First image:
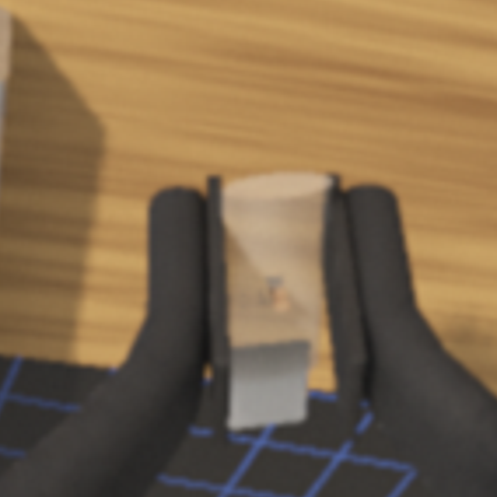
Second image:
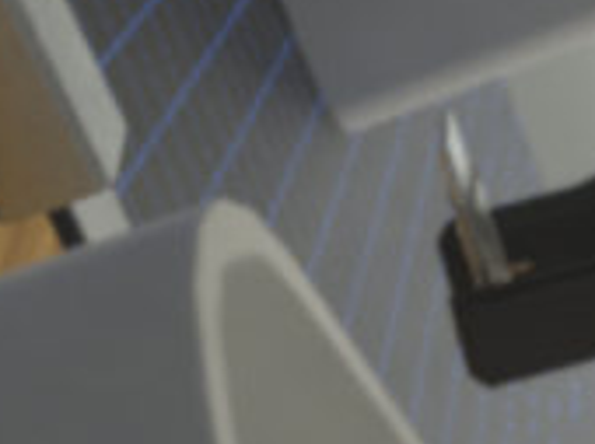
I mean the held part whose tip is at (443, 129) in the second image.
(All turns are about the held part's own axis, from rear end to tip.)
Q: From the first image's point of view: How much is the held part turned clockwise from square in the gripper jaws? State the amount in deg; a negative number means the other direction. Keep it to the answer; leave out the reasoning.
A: -8

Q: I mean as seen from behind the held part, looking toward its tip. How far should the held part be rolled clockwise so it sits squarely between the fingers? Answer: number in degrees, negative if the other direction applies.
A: 8
